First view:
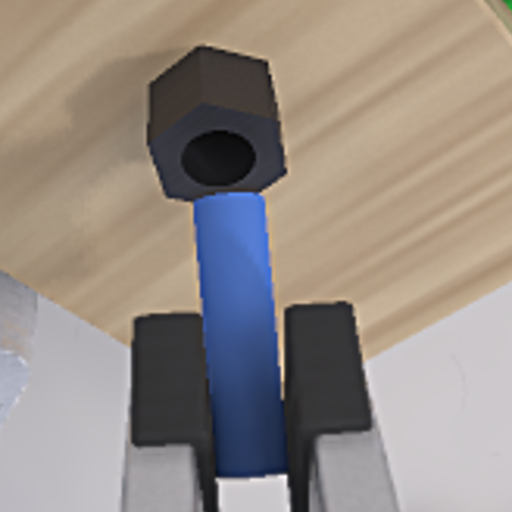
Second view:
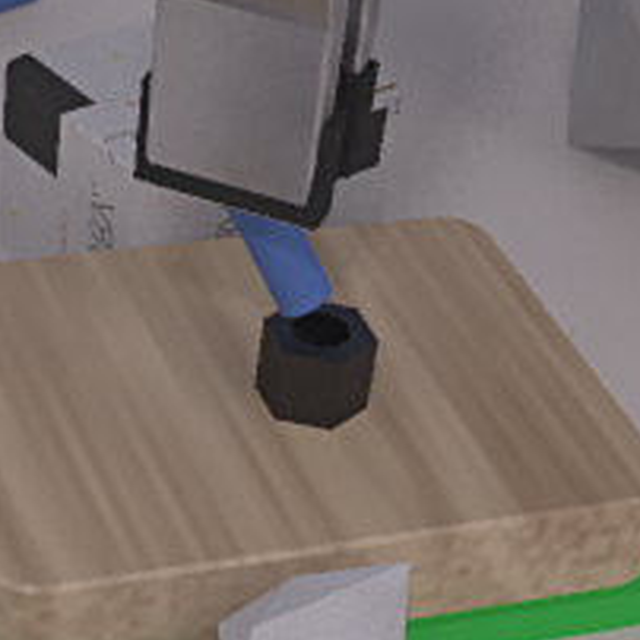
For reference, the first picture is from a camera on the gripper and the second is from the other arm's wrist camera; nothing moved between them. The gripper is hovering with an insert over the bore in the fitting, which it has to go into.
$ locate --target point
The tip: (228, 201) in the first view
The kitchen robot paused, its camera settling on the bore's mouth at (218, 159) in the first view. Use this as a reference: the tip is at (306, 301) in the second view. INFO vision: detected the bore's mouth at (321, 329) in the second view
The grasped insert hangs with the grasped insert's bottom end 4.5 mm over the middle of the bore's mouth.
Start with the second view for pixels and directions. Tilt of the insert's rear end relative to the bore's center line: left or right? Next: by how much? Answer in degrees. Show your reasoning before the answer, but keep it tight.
Tip at (306, 301)
10 mm back along its center line: (275, 239)
If it were straight, that would be at (316, 239)
The difference has a component of 40.1 px left
At about 7.26 px/mm, that's 40.1 / 7.26 = 5.5 mm
Its rear end leans asin(5.5 / 10) = 33° that way, so its tip points right
Final answer: 33° left
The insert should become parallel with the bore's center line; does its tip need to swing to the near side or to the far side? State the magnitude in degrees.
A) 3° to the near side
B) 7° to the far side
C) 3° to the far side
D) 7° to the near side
B
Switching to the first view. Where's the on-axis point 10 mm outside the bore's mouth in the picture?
(222, 219)
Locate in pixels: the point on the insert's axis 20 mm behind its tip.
(244, 378)
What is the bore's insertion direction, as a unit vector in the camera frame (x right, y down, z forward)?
[-0.09, -0.80, 0.60]
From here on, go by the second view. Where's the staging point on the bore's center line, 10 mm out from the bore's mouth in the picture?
(330, 269)
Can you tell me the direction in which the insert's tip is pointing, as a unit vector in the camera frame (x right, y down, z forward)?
[0.44, 0.74, 0.51]
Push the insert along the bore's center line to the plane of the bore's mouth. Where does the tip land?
(302, 327)
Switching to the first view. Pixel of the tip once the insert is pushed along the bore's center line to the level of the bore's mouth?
(226, 175)
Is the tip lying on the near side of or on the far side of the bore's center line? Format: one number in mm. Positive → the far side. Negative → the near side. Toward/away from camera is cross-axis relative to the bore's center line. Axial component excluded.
2.5
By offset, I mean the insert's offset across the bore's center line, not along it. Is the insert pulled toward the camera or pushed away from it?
pushed
